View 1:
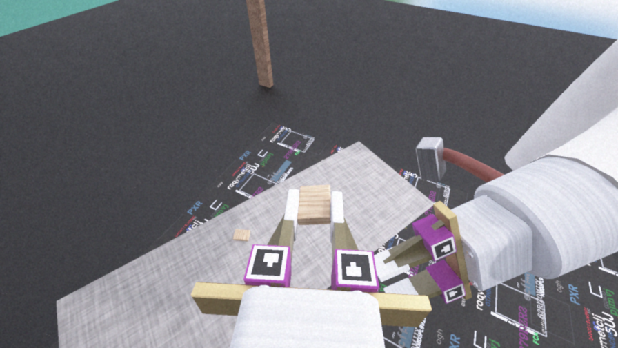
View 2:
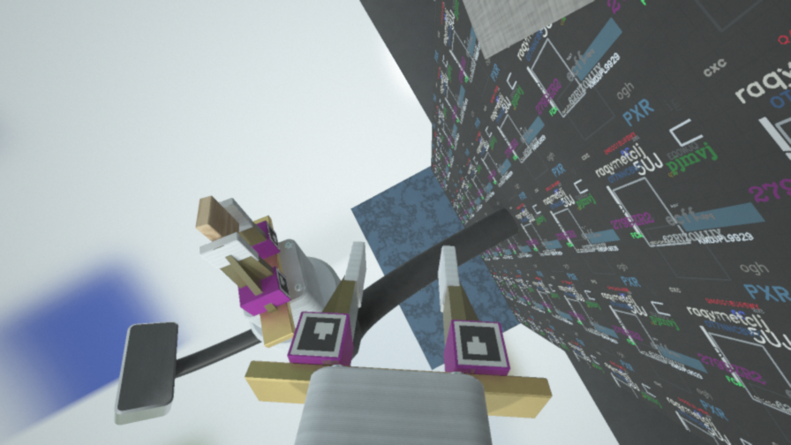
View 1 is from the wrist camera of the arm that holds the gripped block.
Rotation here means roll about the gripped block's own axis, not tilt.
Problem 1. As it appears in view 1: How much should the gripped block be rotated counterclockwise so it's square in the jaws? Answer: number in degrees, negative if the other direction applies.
-8

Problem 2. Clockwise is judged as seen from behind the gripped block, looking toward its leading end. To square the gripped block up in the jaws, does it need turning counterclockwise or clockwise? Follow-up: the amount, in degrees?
8° clockwise

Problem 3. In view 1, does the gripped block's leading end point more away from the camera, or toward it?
away

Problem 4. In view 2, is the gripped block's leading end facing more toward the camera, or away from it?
toward
